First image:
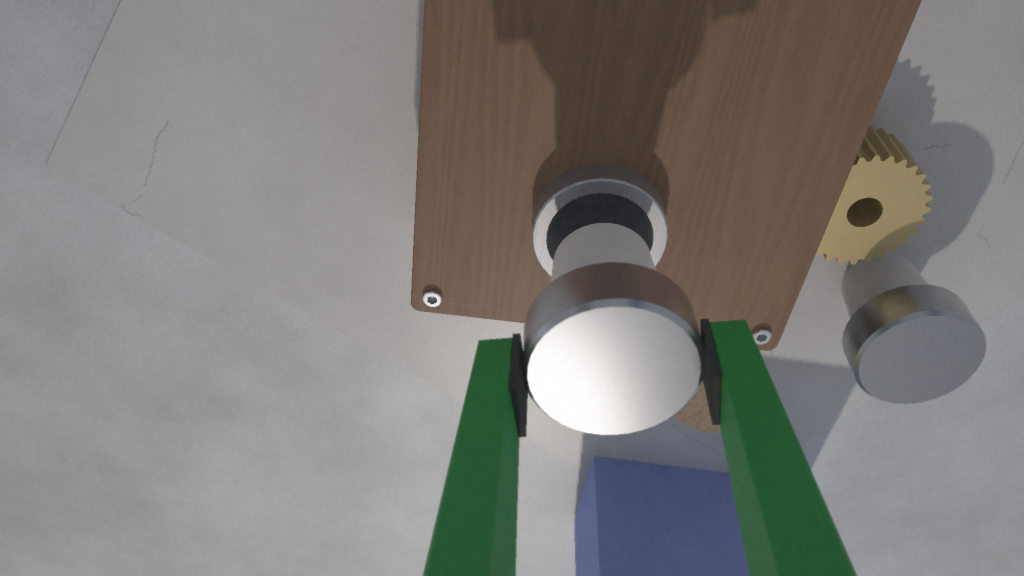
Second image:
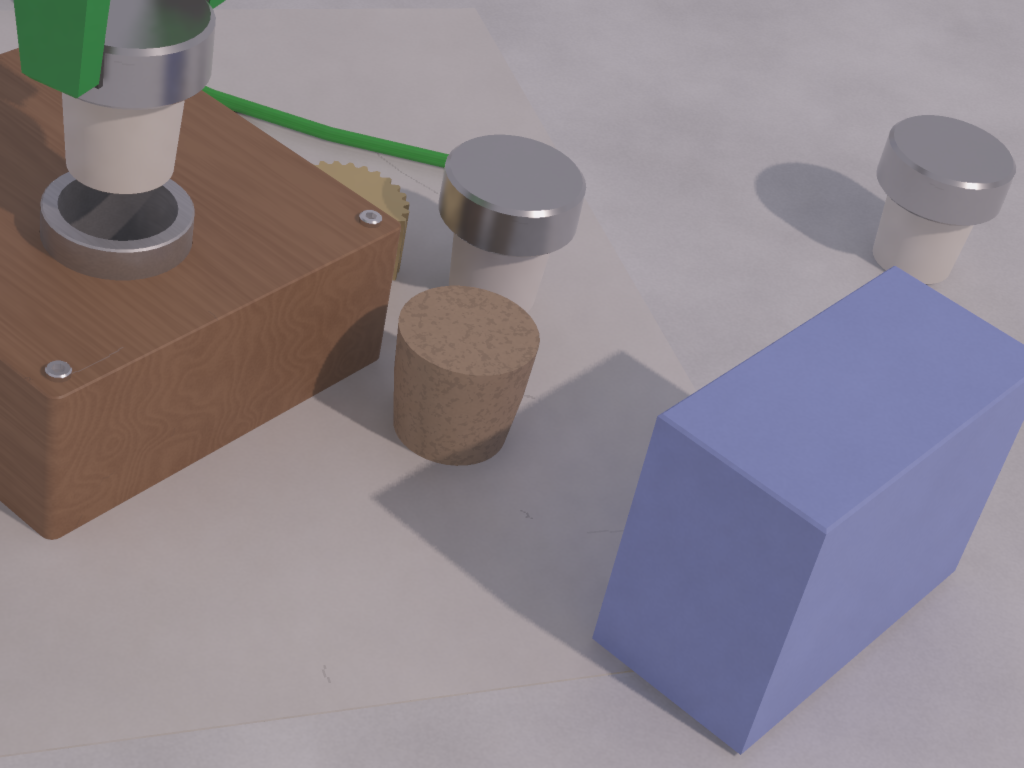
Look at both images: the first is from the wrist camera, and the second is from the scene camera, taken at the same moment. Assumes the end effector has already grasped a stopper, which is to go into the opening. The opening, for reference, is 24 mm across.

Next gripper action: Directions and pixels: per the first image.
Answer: It's lined up and straight, so guide it straight in.
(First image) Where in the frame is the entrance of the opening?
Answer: (599, 239)
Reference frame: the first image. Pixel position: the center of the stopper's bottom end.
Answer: (601, 264)
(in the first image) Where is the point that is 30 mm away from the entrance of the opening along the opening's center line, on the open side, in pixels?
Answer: (606, 324)
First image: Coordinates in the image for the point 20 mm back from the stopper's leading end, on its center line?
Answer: (608, 323)
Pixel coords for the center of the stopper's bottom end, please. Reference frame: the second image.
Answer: (120, 164)
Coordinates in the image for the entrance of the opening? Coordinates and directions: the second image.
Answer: (118, 205)
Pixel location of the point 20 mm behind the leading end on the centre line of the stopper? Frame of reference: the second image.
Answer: (124, 76)
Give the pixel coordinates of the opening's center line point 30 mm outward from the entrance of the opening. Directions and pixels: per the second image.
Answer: (124, 77)
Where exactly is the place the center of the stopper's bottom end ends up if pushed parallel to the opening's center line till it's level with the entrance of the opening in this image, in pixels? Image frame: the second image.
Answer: (118, 205)
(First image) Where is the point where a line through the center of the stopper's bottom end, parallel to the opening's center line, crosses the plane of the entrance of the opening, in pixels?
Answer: (599, 239)
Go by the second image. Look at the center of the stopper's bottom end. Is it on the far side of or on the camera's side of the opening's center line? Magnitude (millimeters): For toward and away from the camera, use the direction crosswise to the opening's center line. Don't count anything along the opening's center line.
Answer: far side, 0.1 mm
